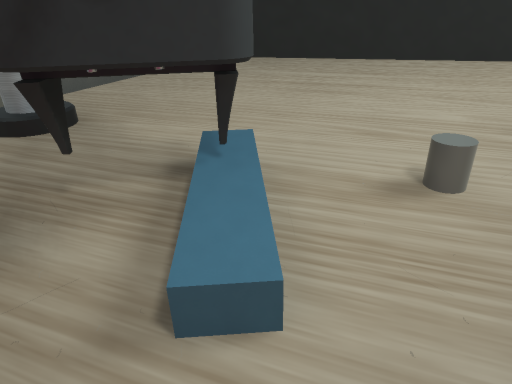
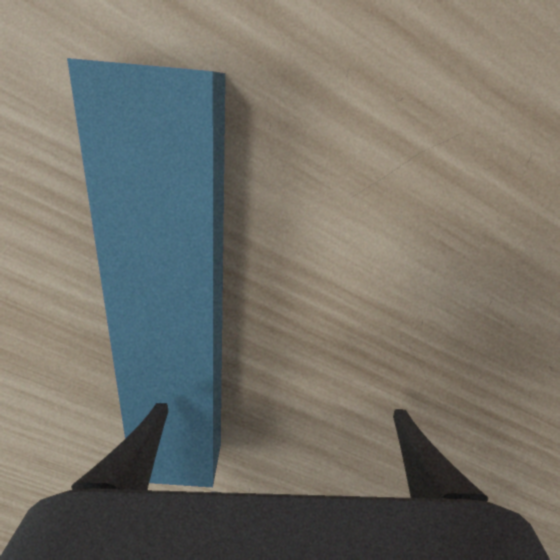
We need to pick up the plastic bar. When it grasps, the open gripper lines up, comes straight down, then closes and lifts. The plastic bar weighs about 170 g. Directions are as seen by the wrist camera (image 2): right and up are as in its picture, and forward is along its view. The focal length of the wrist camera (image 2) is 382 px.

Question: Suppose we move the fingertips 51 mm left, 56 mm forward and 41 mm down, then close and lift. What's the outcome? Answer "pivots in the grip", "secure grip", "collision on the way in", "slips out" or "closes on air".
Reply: secure grip

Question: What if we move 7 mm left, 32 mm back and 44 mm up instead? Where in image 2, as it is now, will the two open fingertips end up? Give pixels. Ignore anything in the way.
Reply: (116, 304) and (401, 310)
